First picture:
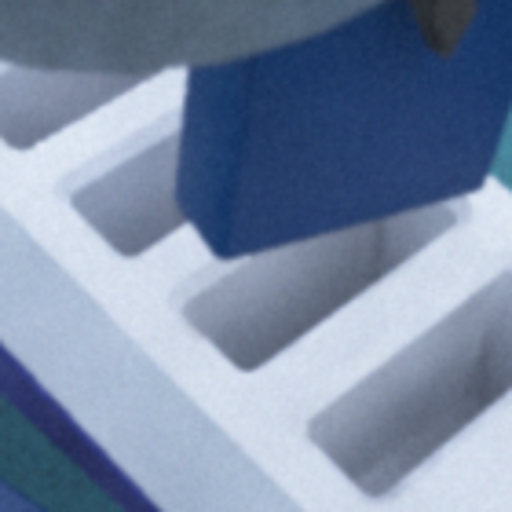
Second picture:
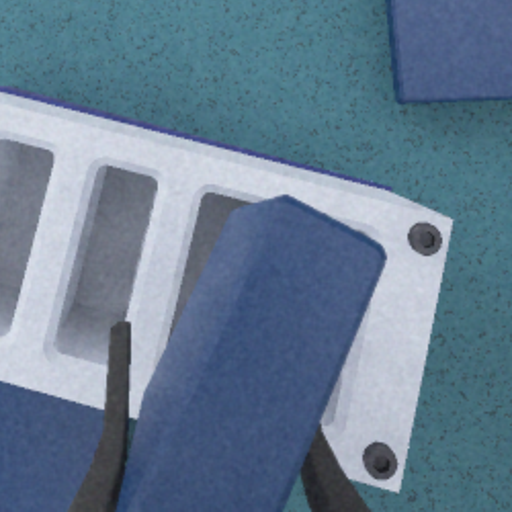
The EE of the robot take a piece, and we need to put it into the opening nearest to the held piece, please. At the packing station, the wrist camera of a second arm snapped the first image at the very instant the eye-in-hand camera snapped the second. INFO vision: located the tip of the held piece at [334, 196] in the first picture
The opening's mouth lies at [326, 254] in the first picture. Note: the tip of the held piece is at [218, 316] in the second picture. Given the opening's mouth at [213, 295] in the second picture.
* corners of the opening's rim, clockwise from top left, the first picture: [174, 300], [396, 151], [466, 211], [246, 370]
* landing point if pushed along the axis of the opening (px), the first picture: [325, 257]
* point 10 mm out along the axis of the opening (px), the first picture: [332, 208]
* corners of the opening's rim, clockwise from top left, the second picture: [203, 191], [267, 207], [222, 402], [157, 384]
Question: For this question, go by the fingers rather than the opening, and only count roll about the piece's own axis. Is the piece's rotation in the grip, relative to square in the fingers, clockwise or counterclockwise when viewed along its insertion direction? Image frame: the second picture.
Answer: Clockwise
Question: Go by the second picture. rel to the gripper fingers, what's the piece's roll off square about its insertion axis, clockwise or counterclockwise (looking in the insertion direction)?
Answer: clockwise
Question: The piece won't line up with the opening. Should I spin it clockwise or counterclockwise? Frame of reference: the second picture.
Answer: Spin it 14° counterclockwise.
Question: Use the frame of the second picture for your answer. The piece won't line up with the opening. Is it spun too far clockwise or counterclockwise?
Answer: It's spun 14° too far clockwise.
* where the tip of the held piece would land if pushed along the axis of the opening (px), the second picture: [213, 297]
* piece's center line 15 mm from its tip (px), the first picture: [355, 102]
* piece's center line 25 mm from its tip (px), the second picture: [226, 336]
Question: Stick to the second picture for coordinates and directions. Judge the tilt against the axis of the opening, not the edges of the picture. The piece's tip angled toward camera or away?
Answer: away
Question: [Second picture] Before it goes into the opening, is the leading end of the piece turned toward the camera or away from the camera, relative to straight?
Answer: away
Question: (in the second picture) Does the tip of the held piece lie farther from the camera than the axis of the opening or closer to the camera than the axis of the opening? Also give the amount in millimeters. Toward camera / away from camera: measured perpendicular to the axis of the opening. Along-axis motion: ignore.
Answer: 1 mm farther
